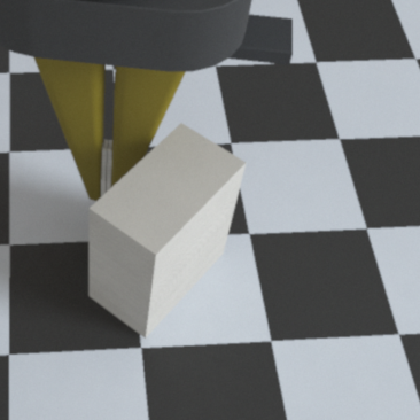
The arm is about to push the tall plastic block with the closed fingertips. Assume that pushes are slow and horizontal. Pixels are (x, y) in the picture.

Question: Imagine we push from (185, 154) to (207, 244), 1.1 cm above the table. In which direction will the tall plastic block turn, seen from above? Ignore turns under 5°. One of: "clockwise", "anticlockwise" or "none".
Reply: clockwise

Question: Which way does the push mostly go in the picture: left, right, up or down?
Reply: down
